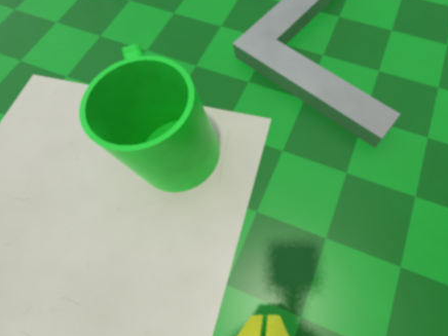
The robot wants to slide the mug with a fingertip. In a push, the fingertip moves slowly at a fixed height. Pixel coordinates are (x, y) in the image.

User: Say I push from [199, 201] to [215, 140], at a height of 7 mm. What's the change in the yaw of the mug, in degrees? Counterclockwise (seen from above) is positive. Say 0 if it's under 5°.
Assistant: 37
